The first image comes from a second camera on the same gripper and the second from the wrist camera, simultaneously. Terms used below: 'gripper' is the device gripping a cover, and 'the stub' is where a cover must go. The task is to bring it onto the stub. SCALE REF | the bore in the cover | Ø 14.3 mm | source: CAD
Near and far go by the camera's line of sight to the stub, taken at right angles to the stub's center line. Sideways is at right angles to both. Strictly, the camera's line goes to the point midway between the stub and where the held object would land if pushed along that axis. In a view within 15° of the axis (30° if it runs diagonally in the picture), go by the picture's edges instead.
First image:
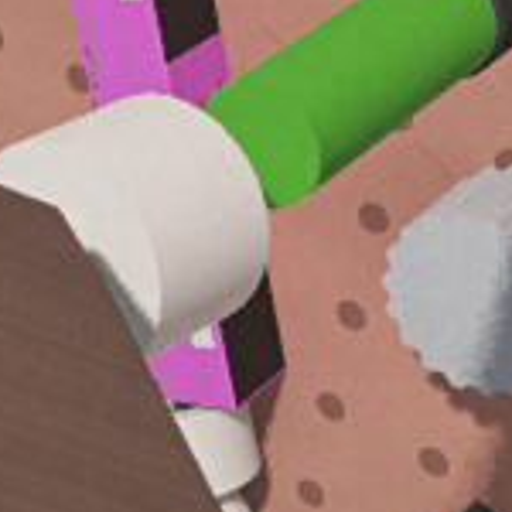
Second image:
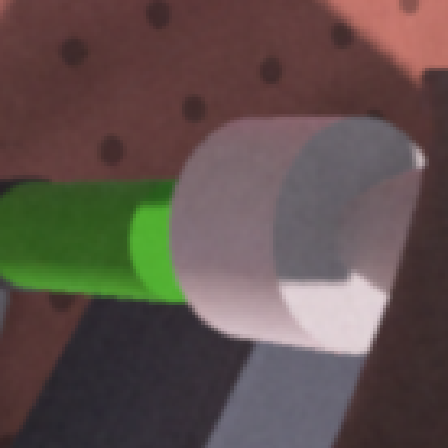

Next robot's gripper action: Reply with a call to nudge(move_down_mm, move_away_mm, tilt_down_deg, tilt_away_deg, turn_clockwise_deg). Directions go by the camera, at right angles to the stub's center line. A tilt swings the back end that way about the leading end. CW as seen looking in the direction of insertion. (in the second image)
nudge(1.6, -0.2, -2, -6, 0)
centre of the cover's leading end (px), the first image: (171, 208)
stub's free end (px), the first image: (259, 146)
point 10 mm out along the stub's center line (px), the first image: (201, 186)
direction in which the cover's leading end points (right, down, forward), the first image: [0.70, -0.26, 0.66]
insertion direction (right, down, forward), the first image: [0.65, -0.36, 0.67]
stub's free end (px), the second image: (183, 239)
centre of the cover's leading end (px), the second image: (253, 226)
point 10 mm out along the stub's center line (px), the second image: (233, 241)
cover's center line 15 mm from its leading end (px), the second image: (355, 233)
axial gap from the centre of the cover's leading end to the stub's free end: 13.2 mm
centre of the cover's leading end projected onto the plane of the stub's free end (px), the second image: (185, 224)
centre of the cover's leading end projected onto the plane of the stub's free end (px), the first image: (249, 153)
